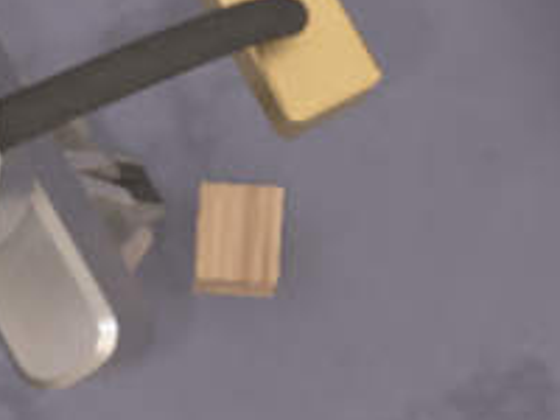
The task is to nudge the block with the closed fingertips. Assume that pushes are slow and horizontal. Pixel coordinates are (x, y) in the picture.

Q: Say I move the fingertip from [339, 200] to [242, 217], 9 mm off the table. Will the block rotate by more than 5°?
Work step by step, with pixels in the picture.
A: In the picture, it goes mostly left.
The center of mass is at [237, 240]. Projected to the push's height, it's at [236, 244].
The push's line passes above the center of mass.
Pushing left, above the center of mass, turns it counterclockwise.
Answer: Yes
